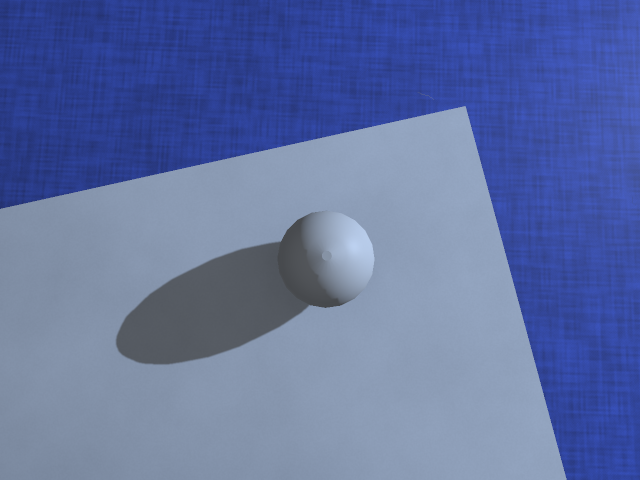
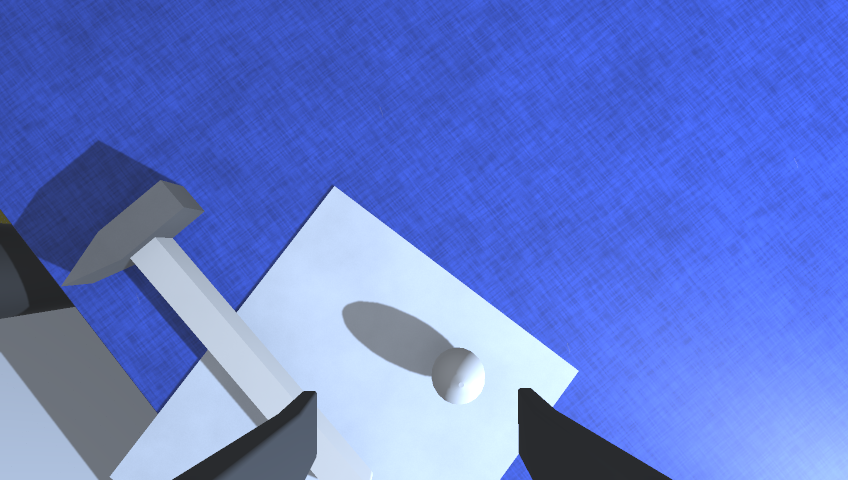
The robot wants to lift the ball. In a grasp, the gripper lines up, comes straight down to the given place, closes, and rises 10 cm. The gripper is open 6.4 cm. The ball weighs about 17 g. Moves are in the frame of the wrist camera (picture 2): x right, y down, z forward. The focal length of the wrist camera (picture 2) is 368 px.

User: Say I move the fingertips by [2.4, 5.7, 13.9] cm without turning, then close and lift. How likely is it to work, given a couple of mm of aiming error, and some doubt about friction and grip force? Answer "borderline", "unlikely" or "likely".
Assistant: borderline
